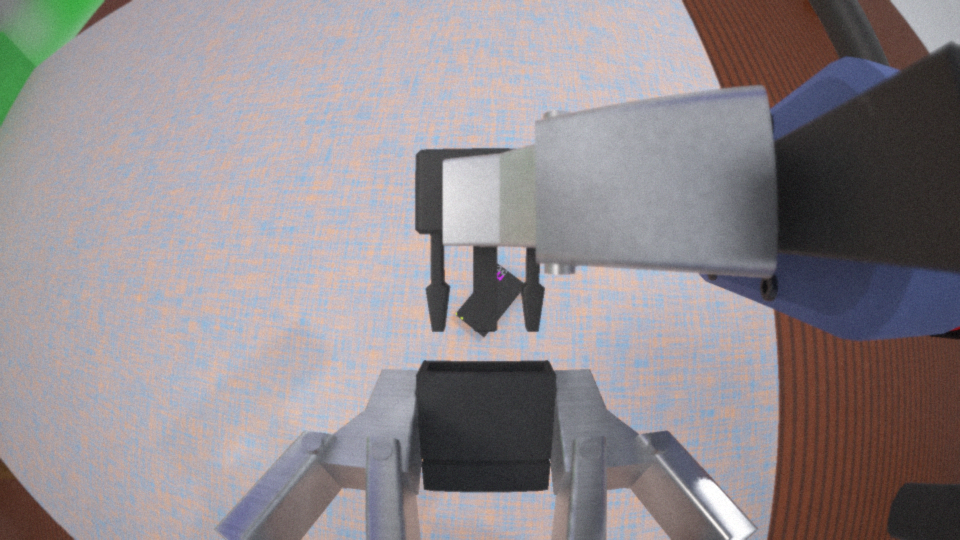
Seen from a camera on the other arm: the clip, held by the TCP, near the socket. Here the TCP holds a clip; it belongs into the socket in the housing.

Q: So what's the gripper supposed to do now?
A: It's lined up and straight, so guide it straight in.
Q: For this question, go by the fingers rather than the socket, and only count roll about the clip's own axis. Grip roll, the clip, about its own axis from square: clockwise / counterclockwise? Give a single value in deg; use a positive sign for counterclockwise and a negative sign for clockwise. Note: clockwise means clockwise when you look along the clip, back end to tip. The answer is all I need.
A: 15
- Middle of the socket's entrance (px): (486, 367)
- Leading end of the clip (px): (485, 329)
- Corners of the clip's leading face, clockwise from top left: (434, 326), (535, 326), (539, 331), (431, 332)
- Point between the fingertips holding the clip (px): (468, 207)
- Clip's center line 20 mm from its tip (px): (485, 238)
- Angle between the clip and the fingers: 90 deg
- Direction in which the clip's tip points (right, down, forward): [0.00, 1.00, 0.07]
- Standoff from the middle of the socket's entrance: 9 mm
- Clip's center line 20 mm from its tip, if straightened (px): (485, 238)
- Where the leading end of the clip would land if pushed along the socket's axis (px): (485, 367)
